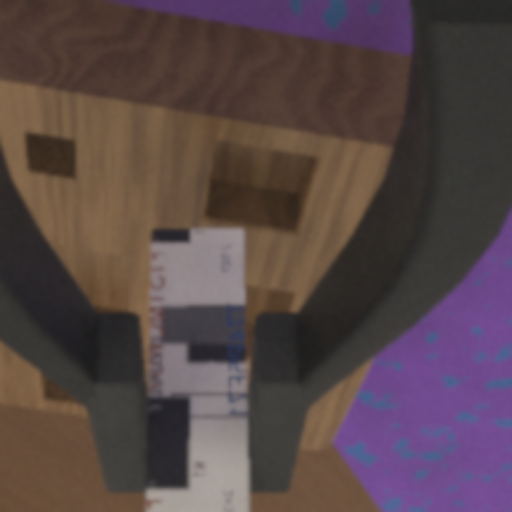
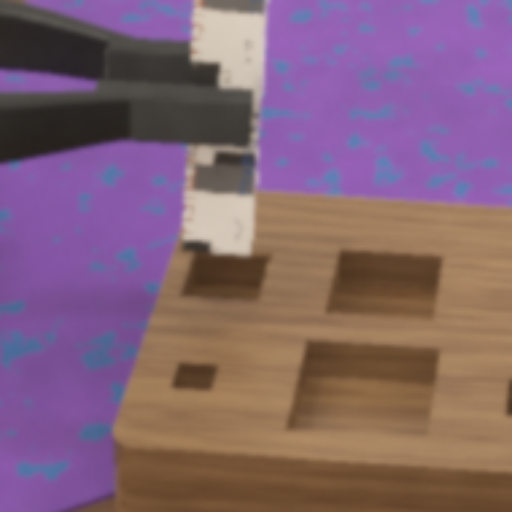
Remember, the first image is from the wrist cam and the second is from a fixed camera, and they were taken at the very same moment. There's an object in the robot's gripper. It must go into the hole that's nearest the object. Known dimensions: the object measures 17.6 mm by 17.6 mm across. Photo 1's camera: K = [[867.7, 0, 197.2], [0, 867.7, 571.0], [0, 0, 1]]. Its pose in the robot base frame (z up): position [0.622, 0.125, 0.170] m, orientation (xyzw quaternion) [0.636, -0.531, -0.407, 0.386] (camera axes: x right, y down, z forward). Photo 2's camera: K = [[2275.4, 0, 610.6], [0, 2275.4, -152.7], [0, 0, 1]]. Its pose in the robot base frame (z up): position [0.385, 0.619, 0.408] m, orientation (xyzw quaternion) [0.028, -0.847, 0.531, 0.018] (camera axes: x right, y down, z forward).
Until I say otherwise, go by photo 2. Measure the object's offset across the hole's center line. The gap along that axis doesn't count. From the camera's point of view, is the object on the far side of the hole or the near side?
The near side
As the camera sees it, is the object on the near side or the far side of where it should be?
the near side
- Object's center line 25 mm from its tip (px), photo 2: (223, 152)
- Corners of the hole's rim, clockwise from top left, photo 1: (215, 142), (317, 159), (295, 234), (203, 219)
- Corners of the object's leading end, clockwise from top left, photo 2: (188, 218), (254, 221), (250, 255), (182, 251)
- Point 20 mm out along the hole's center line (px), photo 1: (249, 265)
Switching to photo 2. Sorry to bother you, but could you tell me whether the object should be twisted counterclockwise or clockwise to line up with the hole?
Clockwise
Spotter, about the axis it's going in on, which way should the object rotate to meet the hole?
Clockwise
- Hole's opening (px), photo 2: (225, 273)
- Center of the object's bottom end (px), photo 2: (218, 236)
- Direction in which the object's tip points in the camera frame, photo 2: [-0.10, 0.94, 0.33]
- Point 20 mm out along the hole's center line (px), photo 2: (224, 212)
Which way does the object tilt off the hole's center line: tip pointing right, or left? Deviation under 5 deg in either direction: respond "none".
none
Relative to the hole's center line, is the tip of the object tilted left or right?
Left
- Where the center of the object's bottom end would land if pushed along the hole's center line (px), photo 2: (219, 297)
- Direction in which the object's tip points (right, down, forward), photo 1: [0.00, -0.95, 0.32]
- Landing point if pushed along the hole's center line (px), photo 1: (207, 183)
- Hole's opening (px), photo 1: (257, 190)
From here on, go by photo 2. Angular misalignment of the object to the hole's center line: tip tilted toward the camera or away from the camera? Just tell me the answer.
Toward
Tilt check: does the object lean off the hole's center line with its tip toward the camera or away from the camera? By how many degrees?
6 deg toward
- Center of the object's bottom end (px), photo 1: (197, 258)
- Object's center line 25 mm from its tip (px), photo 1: (197, 365)
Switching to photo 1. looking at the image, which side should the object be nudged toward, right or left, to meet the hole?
right
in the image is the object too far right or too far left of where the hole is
too far left
